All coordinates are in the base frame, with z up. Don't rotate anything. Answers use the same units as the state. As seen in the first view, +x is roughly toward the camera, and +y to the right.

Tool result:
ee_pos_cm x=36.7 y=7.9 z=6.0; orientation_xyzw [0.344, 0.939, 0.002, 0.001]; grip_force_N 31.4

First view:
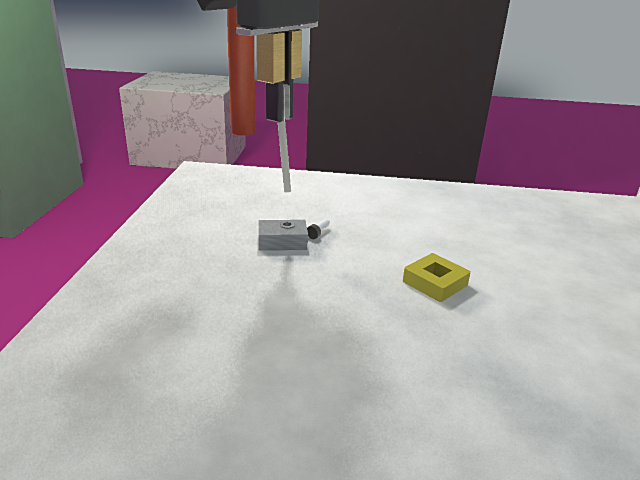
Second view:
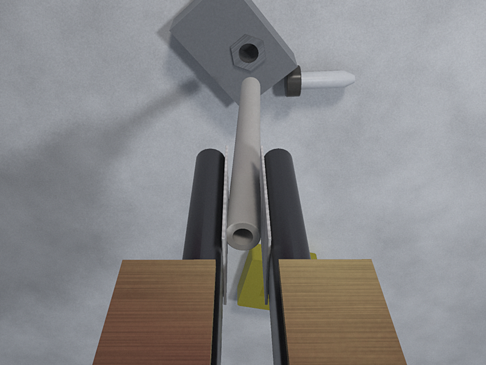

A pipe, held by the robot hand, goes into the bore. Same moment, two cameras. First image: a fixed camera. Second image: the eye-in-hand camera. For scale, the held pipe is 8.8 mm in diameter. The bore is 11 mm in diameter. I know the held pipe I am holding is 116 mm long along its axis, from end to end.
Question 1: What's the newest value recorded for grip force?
31.4 N
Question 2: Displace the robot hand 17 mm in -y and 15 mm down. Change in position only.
x=0.0 y=-1.7 z=-1.5
